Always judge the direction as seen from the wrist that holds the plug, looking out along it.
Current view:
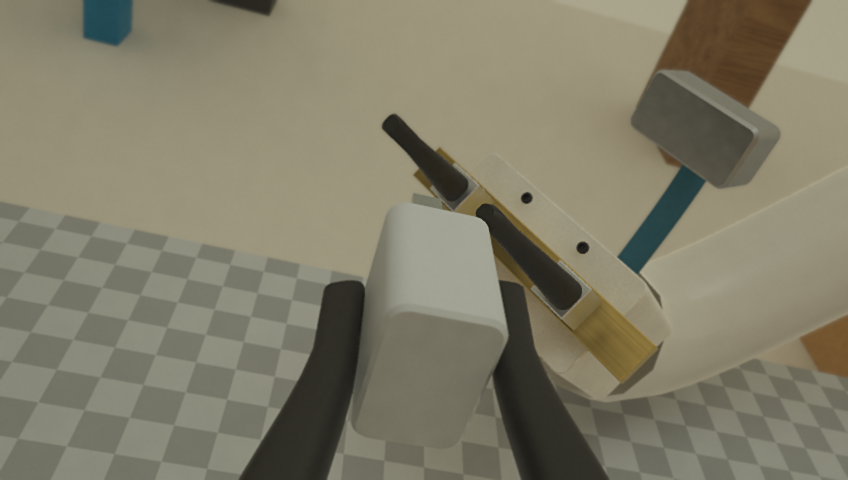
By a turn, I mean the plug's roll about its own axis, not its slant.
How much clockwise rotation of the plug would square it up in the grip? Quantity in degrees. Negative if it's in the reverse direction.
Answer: -15
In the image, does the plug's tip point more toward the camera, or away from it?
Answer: away
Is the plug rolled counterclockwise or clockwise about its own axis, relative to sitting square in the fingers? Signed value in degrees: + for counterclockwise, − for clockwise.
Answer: -15
